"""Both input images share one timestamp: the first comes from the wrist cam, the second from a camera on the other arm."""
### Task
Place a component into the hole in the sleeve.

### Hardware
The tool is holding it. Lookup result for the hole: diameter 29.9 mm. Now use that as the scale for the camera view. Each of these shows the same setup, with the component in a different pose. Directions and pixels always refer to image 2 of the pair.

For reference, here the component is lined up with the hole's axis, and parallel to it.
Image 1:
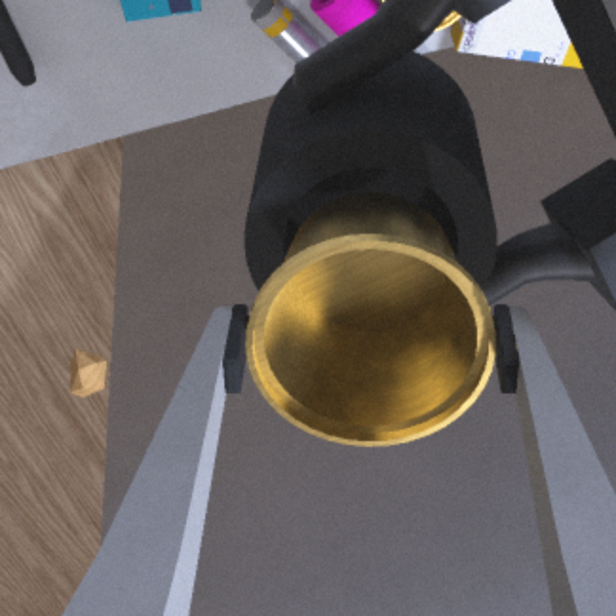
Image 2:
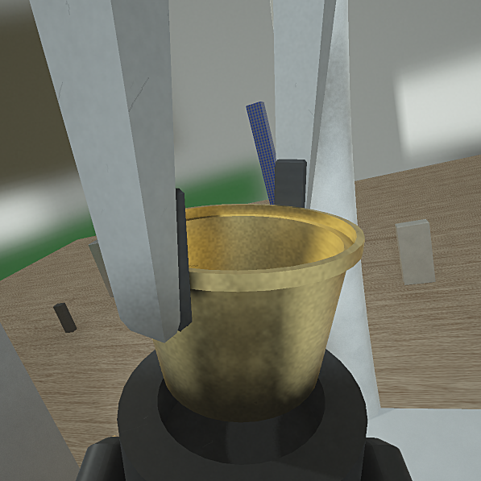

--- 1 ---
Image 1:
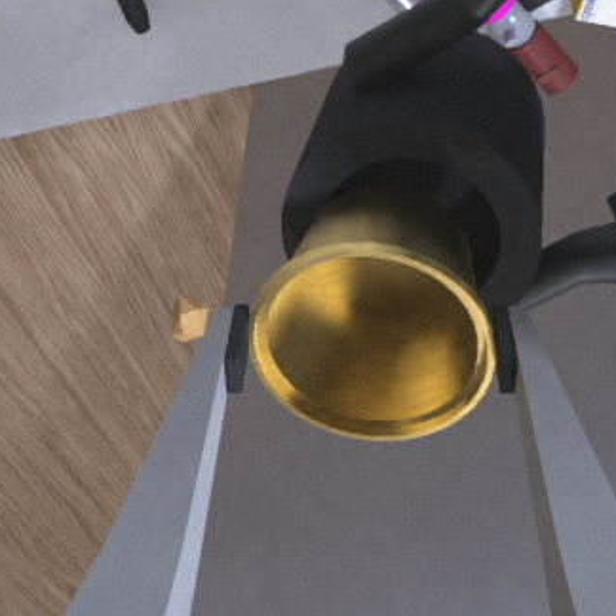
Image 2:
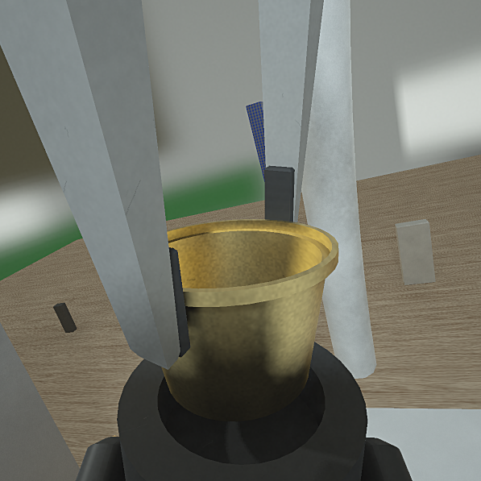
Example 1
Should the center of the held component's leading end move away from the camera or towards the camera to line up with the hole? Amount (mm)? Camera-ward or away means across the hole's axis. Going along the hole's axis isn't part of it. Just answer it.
4.2 mm towards

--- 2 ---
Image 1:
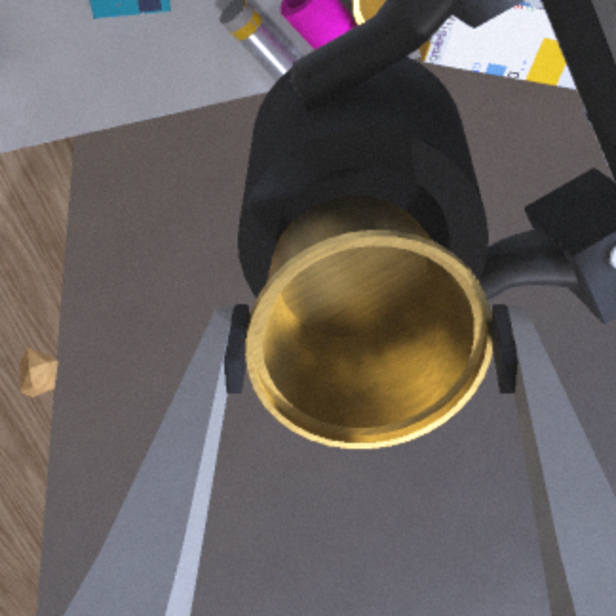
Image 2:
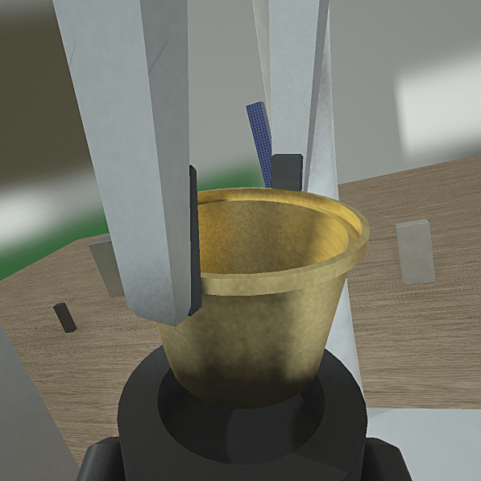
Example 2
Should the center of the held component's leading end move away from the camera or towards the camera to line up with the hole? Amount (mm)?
1.9 mm towards
